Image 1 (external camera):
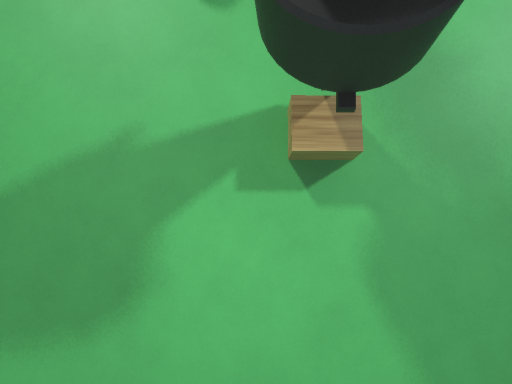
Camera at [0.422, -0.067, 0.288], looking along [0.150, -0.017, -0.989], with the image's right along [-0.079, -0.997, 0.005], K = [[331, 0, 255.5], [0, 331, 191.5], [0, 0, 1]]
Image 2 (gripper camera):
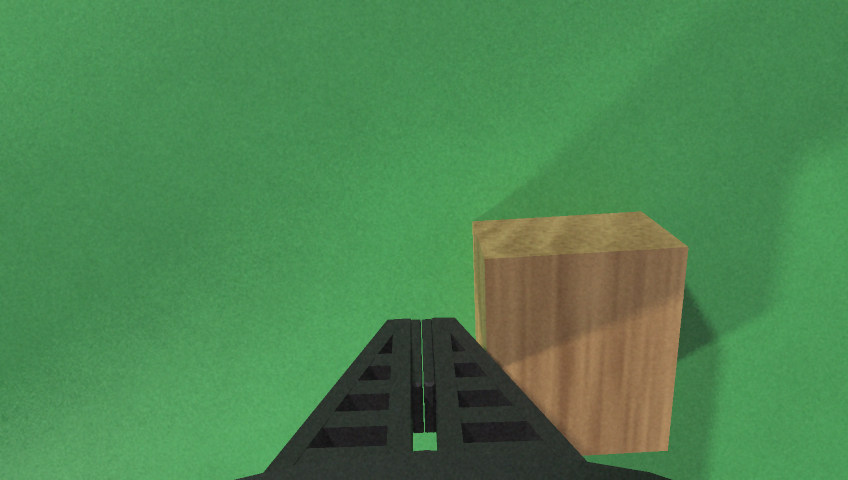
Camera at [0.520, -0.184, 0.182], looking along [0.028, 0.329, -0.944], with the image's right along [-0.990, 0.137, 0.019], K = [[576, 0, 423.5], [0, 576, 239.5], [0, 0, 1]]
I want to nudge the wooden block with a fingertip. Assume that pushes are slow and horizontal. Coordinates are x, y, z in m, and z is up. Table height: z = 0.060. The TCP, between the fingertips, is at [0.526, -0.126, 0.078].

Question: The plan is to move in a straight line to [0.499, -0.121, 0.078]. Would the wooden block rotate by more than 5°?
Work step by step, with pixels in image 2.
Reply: The push goes from [421, 341] to [553, 347].
In image 2, it goes mostly right.
The center of mass is at [567, 332]. Projected to the push's height, it's at [575, 347].
The push's line passes through the center of mass.
Pushing right, through the center of mass, slides it with almost no turn.
Answer: No.

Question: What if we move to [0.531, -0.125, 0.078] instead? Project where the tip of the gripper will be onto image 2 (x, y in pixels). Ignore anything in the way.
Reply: [396, 346]

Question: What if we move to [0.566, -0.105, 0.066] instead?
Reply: [265, 415]
